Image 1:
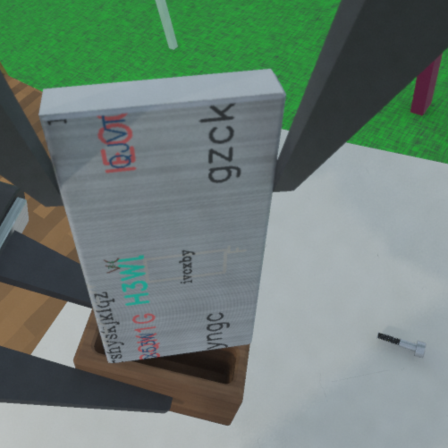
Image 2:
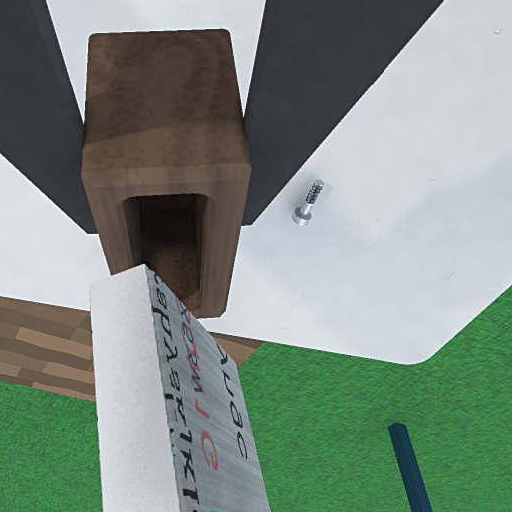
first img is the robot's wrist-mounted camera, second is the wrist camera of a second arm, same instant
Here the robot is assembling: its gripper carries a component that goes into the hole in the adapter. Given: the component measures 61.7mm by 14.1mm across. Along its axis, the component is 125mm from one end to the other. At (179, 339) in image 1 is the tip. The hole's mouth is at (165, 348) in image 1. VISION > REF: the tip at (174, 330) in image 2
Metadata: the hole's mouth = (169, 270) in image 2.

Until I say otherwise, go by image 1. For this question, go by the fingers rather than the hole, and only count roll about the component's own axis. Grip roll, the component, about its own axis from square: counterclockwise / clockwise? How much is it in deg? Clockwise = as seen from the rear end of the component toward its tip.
3.8° counterclockwise

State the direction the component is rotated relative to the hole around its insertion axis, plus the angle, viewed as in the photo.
counterclockwise, 19.8°

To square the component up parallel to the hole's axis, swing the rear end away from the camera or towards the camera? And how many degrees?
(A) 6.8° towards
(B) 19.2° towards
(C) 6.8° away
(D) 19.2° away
A

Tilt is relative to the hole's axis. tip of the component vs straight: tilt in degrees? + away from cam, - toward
-6.8°

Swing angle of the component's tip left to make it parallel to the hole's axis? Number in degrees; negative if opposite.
5.5

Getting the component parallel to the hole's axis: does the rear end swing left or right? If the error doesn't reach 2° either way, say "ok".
Right
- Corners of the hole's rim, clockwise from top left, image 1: (103, 315), (238, 347), (232, 385), (91, 350)
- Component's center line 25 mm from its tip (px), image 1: (177, 307)
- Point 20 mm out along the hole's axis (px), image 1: (167, 331)
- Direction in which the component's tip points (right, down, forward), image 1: [0.02, 0.74, 0.67]
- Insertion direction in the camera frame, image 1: [-0.06, 0.65, 0.76]
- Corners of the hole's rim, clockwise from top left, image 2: (120, 200), (209, 195), (201, 314), (143, 318)
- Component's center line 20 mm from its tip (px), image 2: (188, 413)
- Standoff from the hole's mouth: 13.2 mm
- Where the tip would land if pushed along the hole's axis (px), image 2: (171, 279)
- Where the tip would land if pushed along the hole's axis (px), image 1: (178, 351)
